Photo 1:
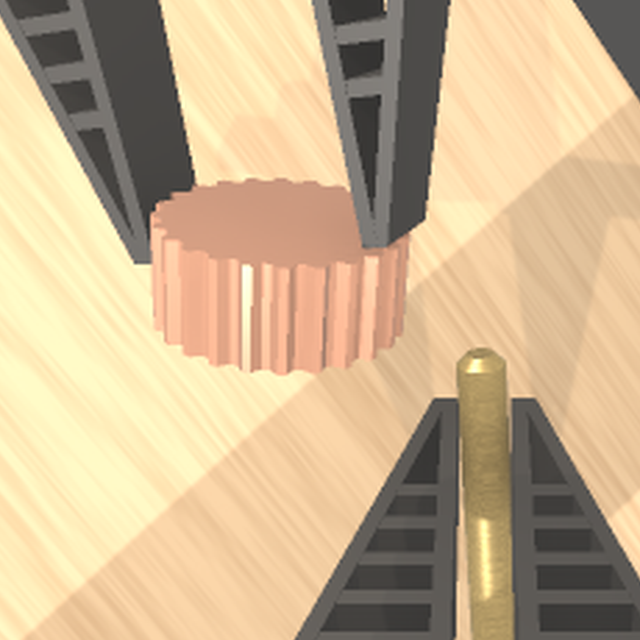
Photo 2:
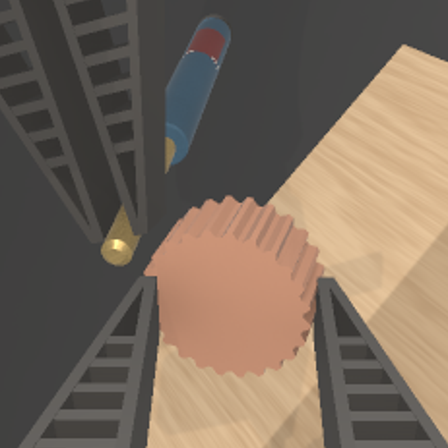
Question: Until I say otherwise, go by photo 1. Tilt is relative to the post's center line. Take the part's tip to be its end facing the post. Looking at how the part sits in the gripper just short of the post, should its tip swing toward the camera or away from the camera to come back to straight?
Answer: Its tip should swing 5.5° toward the camera.
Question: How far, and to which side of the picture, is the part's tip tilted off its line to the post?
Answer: 7.7° to the left
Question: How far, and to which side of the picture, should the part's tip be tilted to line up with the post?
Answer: 7.7° to the right
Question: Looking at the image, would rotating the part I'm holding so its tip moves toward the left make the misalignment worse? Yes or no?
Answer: Yes
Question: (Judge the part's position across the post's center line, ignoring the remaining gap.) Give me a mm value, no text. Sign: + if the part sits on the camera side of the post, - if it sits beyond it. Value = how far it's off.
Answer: -10.0
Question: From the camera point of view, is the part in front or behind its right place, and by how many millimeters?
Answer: Behind, 10.0 mm
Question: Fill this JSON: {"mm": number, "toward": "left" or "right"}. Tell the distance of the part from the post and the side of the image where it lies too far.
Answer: {"mm": 26.0, "toward": "left"}
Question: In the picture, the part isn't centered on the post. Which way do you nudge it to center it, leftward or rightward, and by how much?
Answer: Rightward, 26.0 mm
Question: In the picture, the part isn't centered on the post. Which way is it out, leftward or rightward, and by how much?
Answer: Leftward, 26.0 mm
